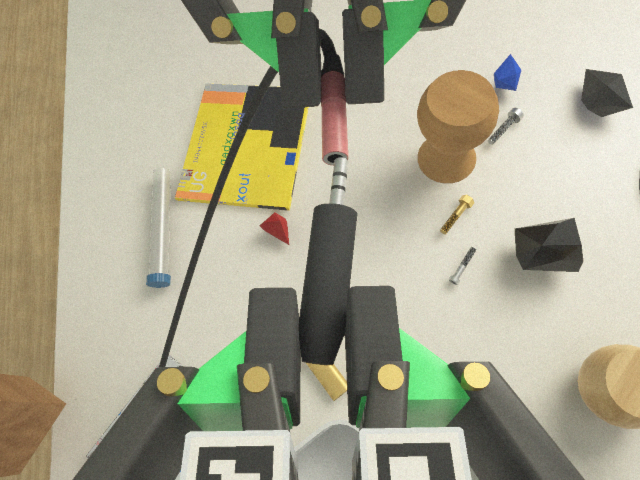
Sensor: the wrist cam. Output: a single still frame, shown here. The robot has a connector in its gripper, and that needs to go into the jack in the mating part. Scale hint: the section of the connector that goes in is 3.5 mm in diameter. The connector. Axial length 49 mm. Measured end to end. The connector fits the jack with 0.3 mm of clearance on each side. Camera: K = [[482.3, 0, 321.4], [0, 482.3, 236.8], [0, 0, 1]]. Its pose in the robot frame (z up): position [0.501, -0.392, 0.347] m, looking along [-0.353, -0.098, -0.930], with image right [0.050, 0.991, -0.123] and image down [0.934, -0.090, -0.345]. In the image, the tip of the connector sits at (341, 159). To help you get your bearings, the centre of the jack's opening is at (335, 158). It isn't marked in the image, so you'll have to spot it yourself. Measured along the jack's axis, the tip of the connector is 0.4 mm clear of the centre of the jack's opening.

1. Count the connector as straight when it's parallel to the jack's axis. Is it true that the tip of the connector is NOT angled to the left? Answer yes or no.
yes
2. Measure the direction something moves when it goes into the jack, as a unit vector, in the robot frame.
[-1.00, 0.03, -0.06]
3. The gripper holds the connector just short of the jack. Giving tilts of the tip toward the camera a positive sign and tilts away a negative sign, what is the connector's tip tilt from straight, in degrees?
+5°
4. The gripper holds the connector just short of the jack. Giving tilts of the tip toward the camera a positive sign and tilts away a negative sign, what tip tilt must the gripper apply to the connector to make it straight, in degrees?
-5°
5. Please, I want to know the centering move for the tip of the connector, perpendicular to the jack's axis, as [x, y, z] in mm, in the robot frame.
[0.0, -1.6, 0.1]
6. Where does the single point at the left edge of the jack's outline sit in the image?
(327, 158)
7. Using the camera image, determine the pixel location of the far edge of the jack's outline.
(335, 163)
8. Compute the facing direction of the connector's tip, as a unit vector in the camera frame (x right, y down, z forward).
[0.12, -0.94, 0.32]
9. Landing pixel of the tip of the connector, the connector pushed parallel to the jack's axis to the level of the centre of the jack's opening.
(341, 158)
